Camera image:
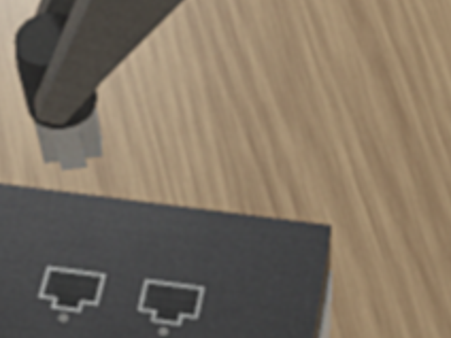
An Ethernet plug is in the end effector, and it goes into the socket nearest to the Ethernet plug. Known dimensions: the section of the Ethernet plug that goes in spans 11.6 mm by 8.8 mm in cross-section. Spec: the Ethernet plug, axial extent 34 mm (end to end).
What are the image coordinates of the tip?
(73, 147)
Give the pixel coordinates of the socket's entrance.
(72, 285)
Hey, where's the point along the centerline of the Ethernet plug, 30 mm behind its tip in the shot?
(51, 53)
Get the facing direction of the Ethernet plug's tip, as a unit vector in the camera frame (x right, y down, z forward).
[0.06, 0.62, 0.78]
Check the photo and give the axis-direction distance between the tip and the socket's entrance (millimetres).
47.4 mm
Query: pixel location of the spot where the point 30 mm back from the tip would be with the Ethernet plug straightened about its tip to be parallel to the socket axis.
(58, 48)
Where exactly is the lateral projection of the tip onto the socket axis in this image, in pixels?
(50, 153)
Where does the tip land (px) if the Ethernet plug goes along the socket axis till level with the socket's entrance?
(92, 279)
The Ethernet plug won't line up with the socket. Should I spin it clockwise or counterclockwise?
Spin it 15.5° clockwise.
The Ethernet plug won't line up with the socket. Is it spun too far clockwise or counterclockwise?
It's spun 15.5° too far counterclockwise.
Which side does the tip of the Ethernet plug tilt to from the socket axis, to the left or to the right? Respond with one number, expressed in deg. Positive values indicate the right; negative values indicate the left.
2.7
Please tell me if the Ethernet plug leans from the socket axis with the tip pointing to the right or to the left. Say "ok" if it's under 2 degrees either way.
right
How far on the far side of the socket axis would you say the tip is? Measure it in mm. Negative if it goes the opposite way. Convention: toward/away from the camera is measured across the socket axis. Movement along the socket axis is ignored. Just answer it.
0.7
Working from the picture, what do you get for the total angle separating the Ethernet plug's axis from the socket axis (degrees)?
3.2 degrees
